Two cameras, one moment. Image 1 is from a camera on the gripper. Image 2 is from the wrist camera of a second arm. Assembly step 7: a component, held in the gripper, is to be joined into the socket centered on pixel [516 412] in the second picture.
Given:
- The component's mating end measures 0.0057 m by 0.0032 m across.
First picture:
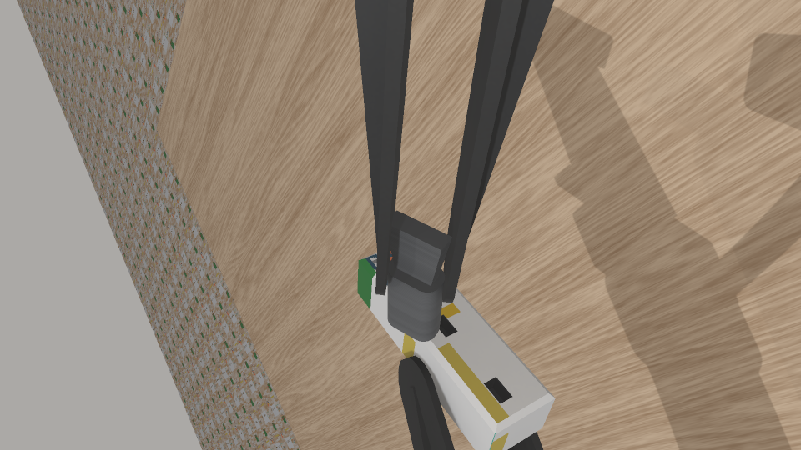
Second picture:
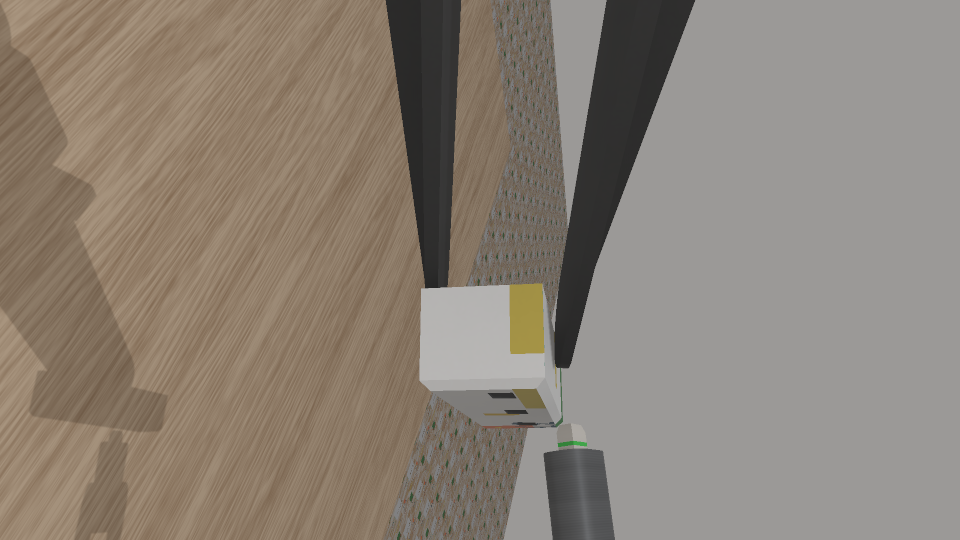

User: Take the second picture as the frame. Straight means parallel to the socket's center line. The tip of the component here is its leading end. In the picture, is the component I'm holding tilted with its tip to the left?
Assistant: Yes
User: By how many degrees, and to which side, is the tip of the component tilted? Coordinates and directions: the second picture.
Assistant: 5° to the left
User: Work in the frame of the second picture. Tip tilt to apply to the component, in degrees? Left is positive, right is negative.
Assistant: -5°
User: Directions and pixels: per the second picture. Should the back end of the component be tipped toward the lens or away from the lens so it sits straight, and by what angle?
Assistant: Away from the lens, 2°
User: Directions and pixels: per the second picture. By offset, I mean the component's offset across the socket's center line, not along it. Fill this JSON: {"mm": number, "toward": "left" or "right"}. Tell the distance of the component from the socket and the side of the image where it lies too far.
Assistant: {"mm": 10, "toward": "right"}
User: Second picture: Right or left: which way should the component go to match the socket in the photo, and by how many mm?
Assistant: Left, 10 mm
